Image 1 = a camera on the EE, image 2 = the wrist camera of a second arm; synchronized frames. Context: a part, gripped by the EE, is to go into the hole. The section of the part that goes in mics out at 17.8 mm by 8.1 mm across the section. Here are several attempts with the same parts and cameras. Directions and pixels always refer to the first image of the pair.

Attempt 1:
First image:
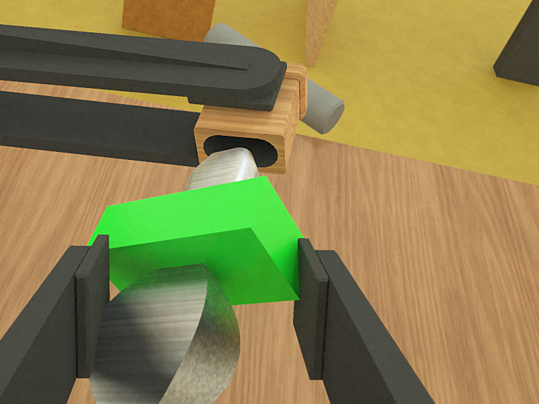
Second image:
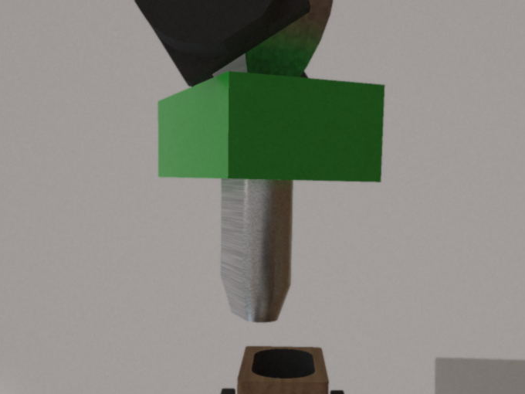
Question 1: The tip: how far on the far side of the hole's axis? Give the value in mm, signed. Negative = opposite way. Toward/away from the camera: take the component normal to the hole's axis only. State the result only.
-4.7
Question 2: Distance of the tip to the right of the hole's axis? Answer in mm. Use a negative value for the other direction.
-1.7
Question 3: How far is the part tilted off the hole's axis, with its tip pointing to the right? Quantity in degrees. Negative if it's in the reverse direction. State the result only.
0.5
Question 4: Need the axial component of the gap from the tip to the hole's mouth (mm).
7.8

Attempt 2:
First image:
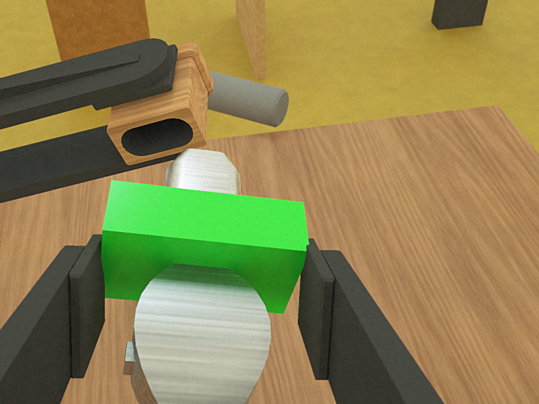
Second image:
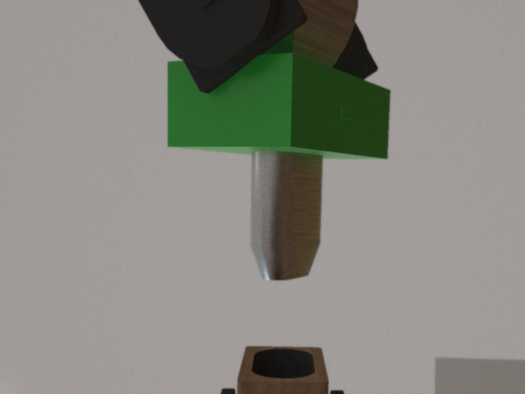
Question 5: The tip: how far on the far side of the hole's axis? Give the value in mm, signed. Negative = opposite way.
-5.5
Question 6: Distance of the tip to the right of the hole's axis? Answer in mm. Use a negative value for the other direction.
12.3
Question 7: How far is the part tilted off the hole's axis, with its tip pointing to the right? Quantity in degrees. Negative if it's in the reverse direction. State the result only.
0.0
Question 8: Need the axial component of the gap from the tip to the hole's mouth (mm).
12.6

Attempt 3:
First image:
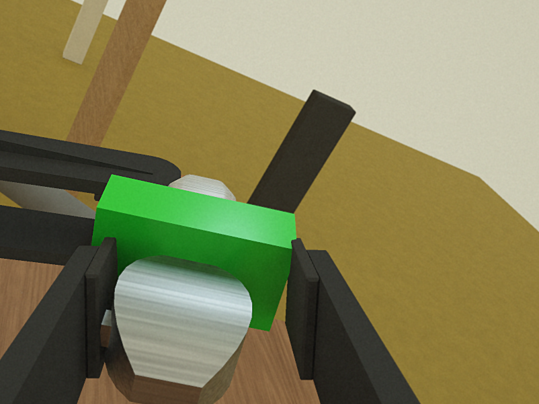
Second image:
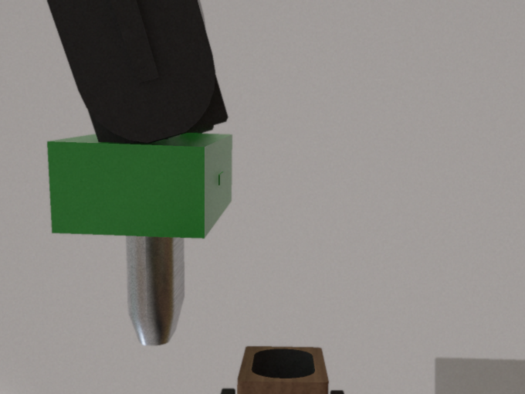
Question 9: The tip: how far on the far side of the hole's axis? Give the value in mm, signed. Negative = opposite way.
-21.1
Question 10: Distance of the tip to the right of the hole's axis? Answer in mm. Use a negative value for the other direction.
15.1
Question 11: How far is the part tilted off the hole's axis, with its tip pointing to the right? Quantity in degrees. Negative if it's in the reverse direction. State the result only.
6.7
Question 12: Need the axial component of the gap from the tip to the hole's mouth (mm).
1.6

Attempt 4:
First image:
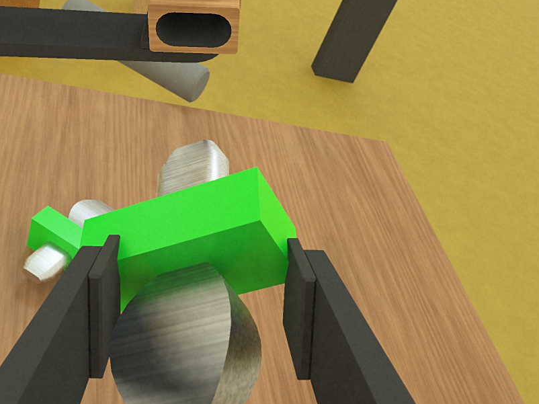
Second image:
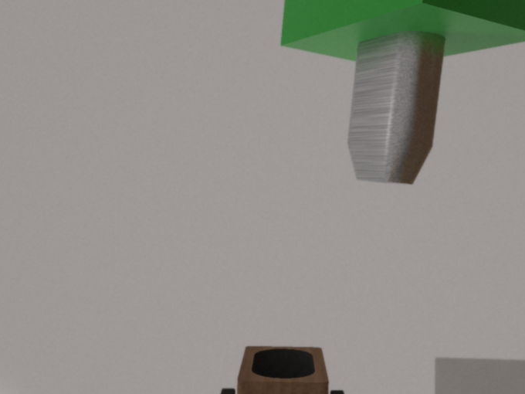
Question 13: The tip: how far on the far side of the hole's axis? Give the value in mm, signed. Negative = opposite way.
15.6
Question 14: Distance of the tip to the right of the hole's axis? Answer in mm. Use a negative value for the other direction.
1.7
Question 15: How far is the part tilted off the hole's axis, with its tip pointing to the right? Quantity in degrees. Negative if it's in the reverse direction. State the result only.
-0.4
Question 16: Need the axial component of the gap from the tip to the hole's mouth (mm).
29.9

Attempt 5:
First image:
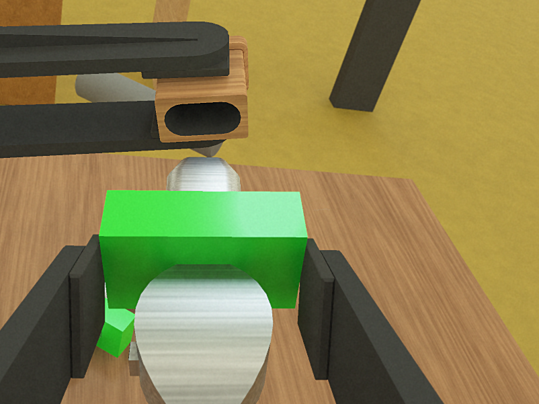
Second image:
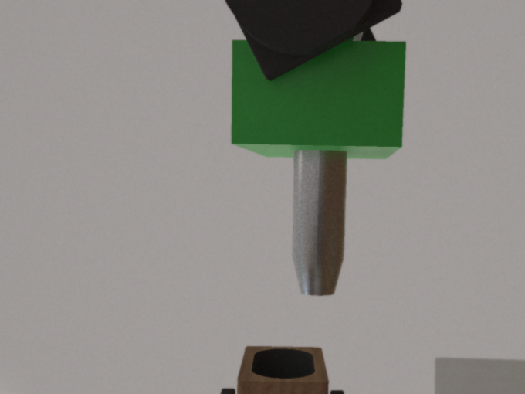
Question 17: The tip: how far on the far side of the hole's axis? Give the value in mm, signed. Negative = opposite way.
5.4
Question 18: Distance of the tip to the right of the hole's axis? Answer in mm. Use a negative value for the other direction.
0.2
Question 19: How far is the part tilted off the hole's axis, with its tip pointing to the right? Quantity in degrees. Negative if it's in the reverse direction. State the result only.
0.1
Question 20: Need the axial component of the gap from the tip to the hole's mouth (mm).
12.2

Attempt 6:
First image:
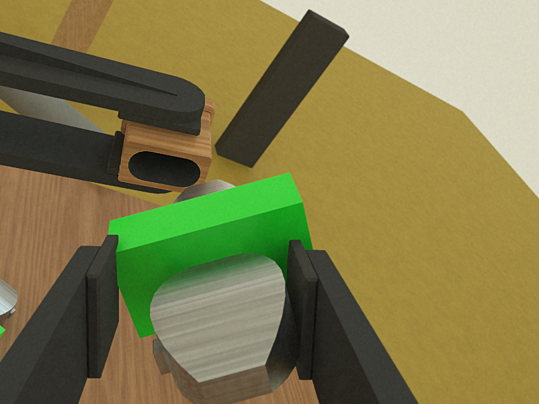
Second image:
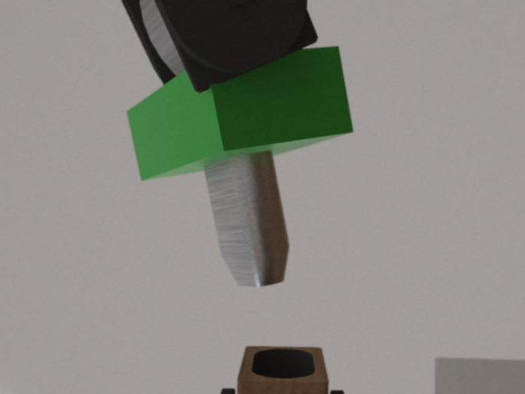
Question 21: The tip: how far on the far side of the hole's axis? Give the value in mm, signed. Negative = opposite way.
-2.0
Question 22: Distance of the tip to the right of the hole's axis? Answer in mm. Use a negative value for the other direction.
10.8
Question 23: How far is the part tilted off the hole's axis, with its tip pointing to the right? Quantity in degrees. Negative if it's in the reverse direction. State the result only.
-3.1
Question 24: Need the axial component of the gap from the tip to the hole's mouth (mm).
11.8
